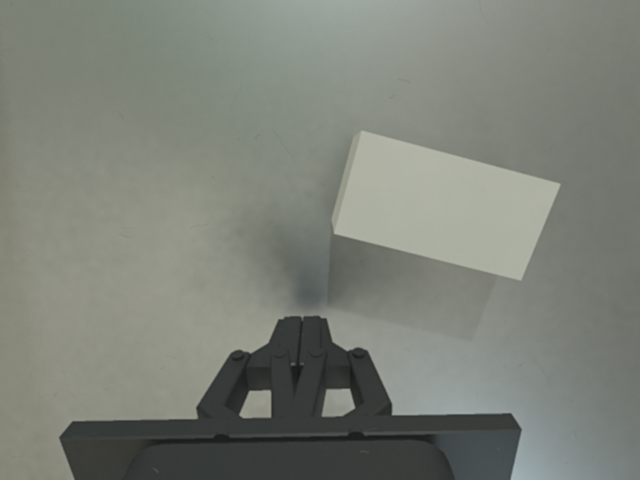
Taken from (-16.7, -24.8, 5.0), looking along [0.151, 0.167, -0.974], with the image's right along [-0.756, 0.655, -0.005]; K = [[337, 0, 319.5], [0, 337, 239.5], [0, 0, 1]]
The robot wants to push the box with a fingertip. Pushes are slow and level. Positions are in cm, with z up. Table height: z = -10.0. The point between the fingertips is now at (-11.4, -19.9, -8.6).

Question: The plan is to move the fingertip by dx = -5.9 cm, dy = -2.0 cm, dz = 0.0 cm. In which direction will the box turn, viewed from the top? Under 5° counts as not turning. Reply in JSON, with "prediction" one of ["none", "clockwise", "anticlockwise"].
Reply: {"prediction": "clockwise"}
